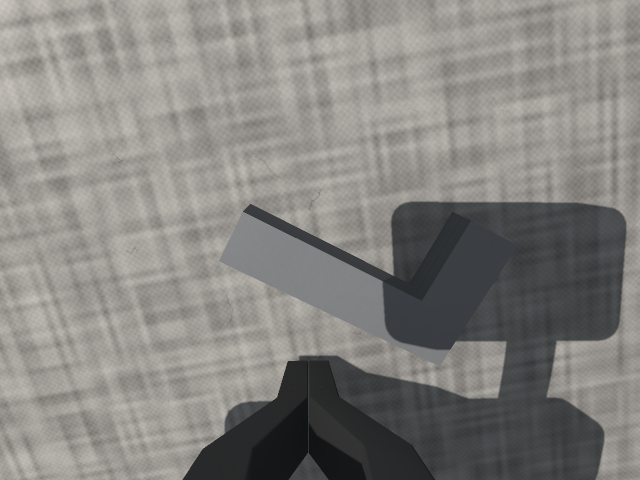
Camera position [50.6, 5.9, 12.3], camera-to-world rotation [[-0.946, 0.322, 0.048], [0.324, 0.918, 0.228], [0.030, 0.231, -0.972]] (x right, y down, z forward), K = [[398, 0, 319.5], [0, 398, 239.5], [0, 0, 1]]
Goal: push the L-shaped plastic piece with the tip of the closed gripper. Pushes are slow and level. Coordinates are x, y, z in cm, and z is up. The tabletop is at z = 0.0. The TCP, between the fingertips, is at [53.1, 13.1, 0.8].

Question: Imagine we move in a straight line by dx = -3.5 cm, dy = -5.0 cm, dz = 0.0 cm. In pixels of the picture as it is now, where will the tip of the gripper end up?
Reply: [366, 207]

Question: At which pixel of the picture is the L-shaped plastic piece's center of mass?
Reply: [375, 279]

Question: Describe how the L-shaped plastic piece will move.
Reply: It slides, and turns clockwise by about 50° (seen from above).
